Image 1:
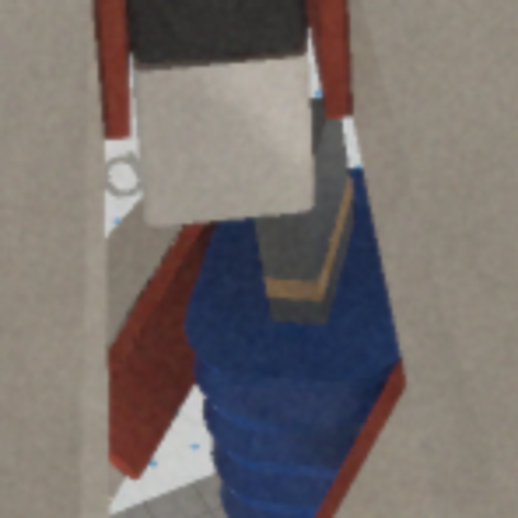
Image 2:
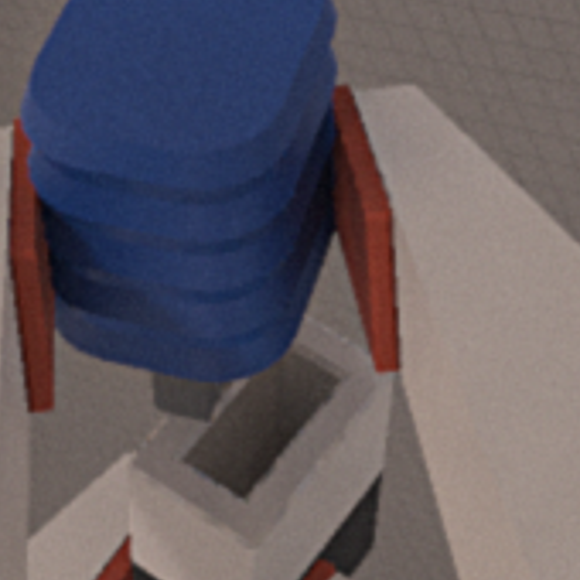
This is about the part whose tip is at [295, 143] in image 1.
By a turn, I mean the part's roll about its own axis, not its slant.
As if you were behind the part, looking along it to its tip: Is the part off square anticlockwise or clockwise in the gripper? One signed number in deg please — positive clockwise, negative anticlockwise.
23
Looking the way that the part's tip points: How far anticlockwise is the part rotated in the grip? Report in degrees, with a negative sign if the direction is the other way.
-23
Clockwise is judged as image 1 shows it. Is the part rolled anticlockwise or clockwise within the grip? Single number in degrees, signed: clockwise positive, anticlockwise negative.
-23
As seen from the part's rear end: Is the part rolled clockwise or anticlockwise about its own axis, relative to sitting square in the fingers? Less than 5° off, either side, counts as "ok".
clockwise
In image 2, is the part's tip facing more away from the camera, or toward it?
away
